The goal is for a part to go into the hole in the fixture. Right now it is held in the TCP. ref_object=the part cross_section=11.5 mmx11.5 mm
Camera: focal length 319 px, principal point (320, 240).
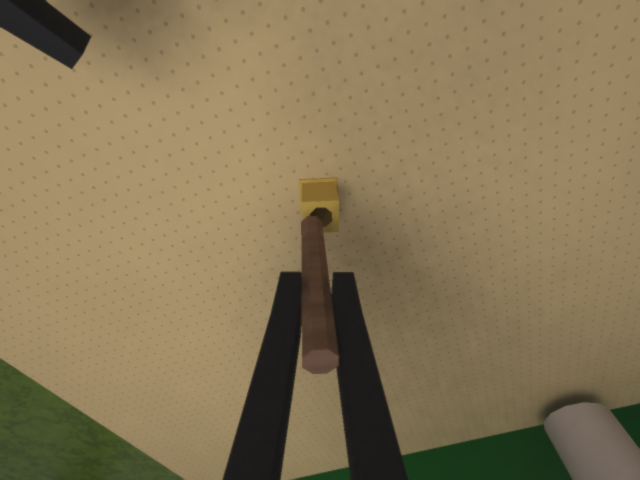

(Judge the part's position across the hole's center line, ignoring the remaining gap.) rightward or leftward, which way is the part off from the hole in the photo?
leftward

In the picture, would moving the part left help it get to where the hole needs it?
No

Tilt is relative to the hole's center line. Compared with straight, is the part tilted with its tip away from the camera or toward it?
It's tilted with its tip away from the camera.

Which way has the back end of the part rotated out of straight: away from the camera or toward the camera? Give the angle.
Toward the camera, 2°
